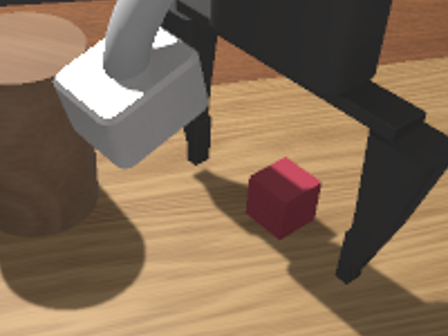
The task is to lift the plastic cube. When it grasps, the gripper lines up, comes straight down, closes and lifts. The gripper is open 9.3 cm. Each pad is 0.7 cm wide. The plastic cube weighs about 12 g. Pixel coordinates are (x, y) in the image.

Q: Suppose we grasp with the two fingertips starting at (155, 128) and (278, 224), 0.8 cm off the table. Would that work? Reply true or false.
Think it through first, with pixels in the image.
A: Way in: a finger hits the plastic cube at (291, 197).
Answer: false
